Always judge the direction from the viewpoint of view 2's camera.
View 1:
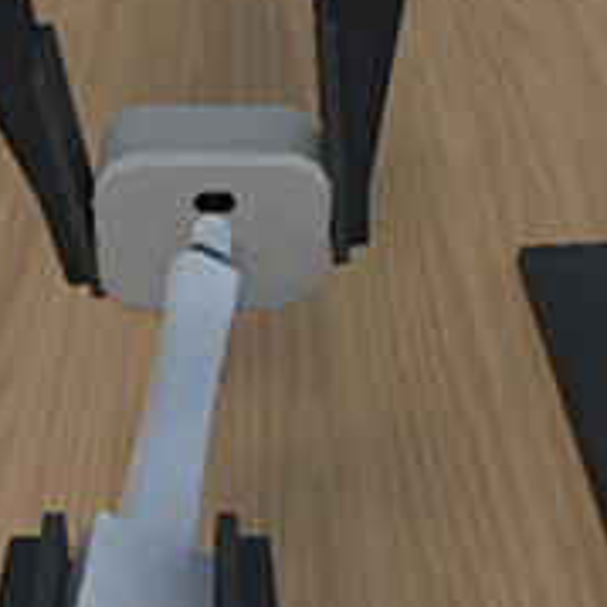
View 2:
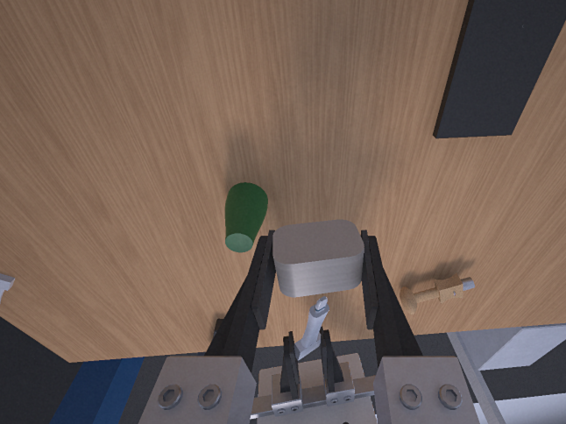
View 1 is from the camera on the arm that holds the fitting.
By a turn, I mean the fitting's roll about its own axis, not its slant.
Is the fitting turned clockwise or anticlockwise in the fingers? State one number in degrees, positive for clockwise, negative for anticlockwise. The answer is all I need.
-26
